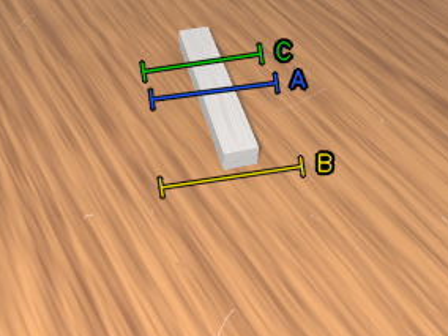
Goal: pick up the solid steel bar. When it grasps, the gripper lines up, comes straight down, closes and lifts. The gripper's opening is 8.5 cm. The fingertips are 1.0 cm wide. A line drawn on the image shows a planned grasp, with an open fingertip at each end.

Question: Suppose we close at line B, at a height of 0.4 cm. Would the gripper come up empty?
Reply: Yes.
